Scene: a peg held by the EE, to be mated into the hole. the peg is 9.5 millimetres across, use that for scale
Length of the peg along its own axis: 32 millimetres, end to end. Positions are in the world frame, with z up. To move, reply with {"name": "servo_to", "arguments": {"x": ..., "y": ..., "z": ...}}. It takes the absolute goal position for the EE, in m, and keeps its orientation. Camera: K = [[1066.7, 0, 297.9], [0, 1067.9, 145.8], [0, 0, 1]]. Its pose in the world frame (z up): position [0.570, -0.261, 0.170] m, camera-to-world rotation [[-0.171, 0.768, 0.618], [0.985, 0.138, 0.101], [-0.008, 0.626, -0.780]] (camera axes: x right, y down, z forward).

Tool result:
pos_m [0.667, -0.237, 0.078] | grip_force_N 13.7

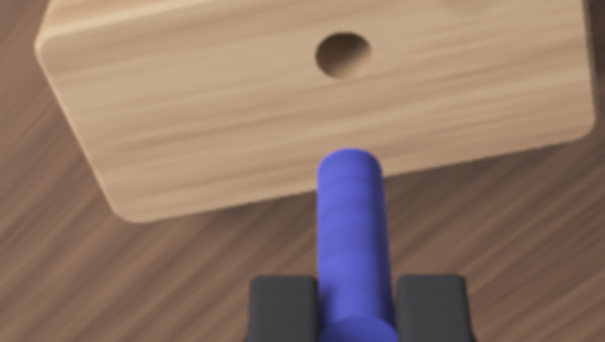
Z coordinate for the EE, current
0.078
